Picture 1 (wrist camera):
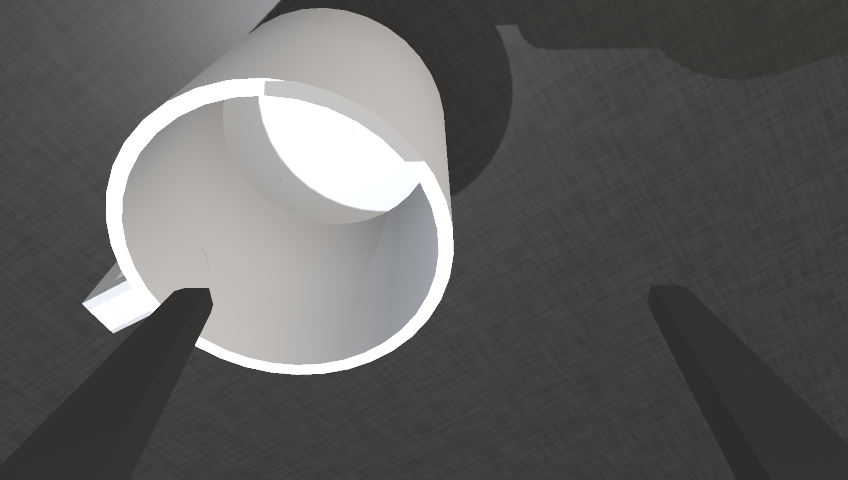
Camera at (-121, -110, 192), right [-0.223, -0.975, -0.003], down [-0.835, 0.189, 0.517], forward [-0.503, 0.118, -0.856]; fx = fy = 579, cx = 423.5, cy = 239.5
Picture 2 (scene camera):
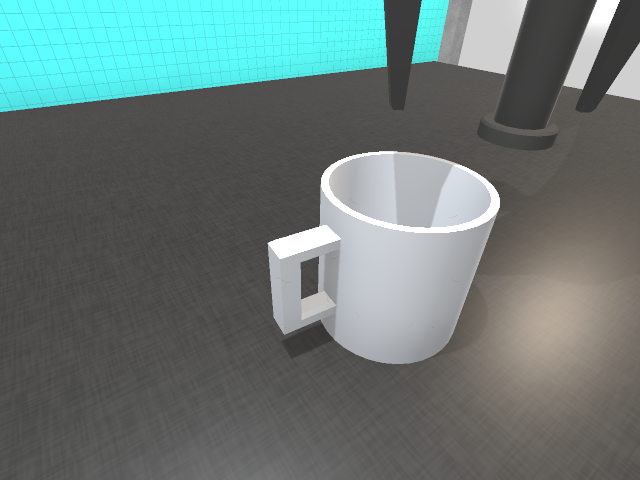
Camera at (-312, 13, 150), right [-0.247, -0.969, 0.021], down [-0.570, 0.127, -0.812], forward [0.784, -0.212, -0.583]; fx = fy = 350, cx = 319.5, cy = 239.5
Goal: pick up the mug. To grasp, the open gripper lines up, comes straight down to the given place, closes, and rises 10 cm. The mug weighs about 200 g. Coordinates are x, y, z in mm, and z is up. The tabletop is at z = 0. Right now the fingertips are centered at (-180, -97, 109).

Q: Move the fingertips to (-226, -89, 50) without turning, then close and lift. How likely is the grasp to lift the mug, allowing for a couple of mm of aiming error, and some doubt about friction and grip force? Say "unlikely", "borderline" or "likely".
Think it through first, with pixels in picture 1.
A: Open fingertips: (311, 301) and (562, 299)
Their height above the table: 50 mm
Way in: a finger hits the mug at (276, 370).
Answer: unlikely

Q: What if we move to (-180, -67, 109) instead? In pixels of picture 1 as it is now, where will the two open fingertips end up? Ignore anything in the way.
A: (59, 325) and (481, 322)

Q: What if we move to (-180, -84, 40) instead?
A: (244, 157) and (518, 155)

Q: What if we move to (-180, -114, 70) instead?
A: (335, 179) and (668, 176)

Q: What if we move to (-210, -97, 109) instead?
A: (271, 413) and (653, 411)
